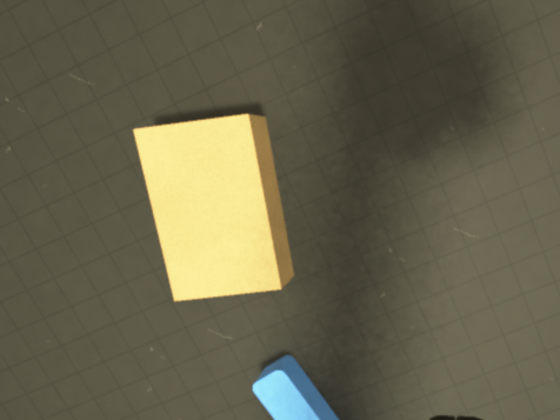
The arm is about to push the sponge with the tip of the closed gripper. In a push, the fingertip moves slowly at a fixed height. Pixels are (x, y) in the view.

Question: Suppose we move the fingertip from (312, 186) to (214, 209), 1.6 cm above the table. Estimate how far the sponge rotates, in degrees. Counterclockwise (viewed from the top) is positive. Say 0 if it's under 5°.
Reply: 0
